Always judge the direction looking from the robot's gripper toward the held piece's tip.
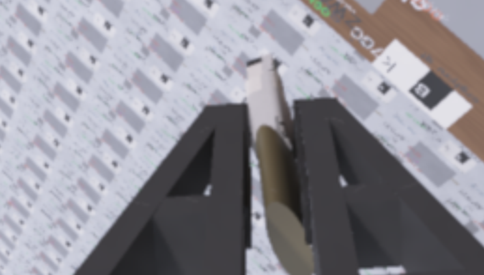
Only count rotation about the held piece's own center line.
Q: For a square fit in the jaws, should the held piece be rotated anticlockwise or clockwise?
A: clockwise
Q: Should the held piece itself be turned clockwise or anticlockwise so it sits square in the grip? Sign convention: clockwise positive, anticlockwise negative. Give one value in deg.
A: 17.4
